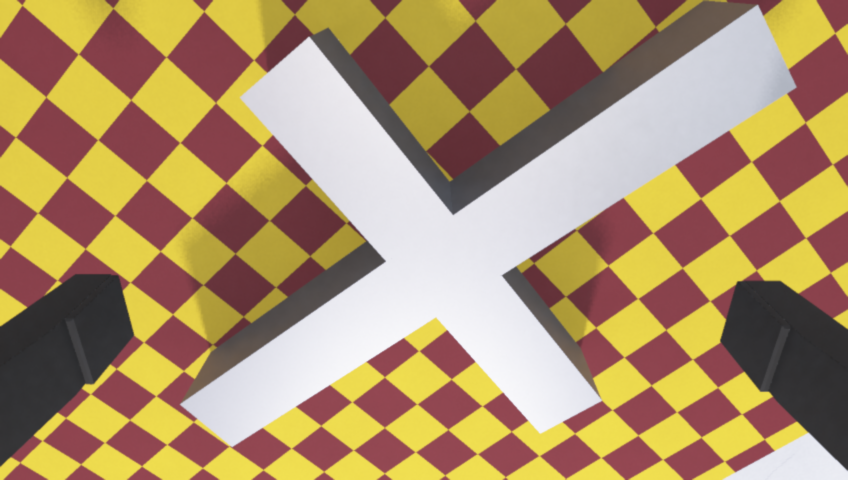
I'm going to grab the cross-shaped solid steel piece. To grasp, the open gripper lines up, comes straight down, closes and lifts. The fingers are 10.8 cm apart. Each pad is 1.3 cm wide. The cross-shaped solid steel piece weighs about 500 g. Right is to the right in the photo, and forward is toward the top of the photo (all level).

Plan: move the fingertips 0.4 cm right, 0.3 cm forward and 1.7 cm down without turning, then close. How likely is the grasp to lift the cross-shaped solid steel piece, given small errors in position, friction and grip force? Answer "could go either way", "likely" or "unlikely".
likely

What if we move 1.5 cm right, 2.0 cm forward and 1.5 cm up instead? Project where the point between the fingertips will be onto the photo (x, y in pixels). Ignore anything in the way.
(531, 245)

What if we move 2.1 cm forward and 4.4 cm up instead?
(426, 372)
